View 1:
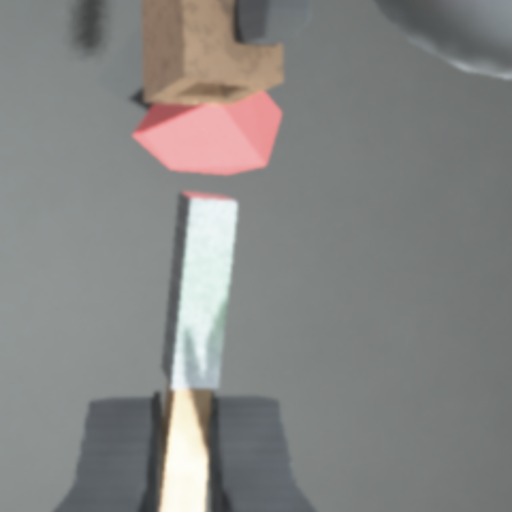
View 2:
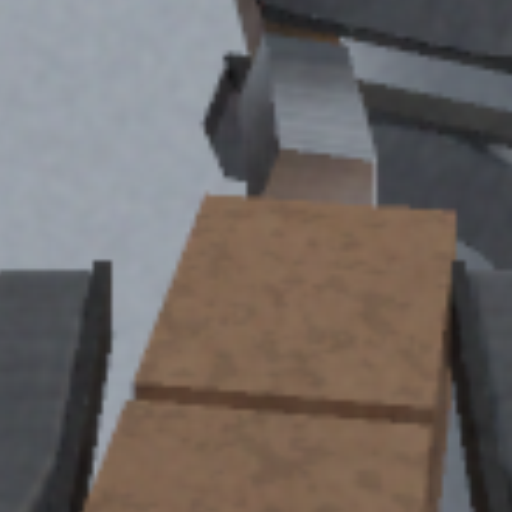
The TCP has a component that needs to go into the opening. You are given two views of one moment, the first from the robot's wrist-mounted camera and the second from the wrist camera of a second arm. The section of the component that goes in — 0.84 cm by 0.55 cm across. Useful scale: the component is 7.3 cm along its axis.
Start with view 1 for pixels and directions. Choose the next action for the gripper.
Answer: Swing the component's rear end 8° right and 9° closer to the camera, pivoting on its tip. Roll it 10° clockwise, as seen from its rear end. Shift the component 1 mm right and 2 mm closer to the camera. Then slide it straight in.
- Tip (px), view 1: (208, 196)
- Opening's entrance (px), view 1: (210, 92)
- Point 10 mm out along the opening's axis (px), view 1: (213, 178)
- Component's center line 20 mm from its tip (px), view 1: (190, 366)
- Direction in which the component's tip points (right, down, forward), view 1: [0.10, -0.99, -0.05]
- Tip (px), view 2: (320, 192)
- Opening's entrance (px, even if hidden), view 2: (329, 291)
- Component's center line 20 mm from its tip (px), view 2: (301, 80)
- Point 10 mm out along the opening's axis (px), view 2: (348, 209)
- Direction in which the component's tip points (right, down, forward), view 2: [0.05, 0.20, -0.98]
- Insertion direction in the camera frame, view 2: [-0.14, 0.26, -0.95]
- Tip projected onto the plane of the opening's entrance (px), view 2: (295, 287)
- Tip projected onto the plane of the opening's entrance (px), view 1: (205, 95)
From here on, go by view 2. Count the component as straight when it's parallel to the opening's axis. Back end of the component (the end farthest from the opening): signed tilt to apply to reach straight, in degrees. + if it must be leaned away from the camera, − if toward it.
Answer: -6°
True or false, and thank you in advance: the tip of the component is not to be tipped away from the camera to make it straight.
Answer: False
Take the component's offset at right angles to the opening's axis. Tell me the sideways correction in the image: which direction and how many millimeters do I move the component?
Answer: Right, 2 mm
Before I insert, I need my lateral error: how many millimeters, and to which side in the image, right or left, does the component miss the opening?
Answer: 2 mm, left
